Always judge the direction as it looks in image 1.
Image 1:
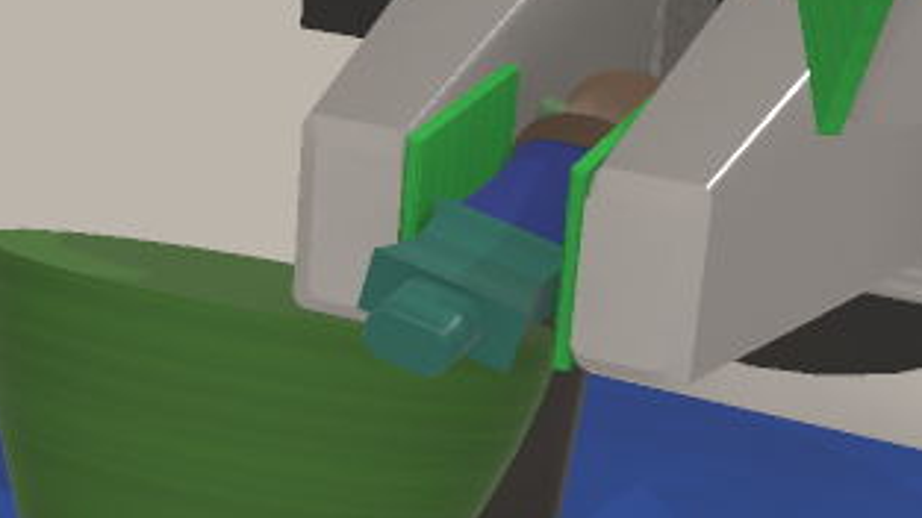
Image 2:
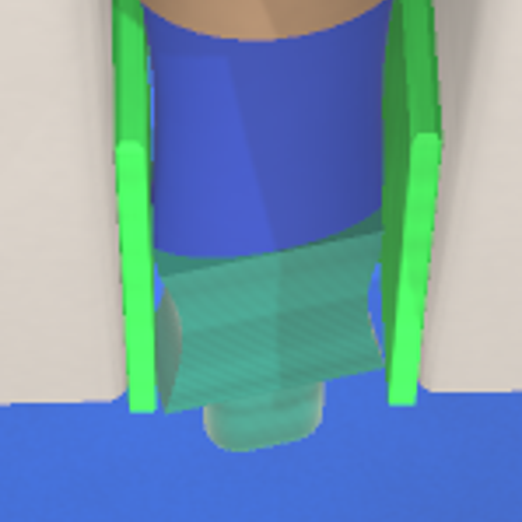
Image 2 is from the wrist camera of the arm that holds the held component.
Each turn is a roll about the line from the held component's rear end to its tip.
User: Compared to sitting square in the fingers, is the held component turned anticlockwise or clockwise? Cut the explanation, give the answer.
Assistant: clockwise
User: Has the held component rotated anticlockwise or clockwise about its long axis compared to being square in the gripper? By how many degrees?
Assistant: clockwise, 12°
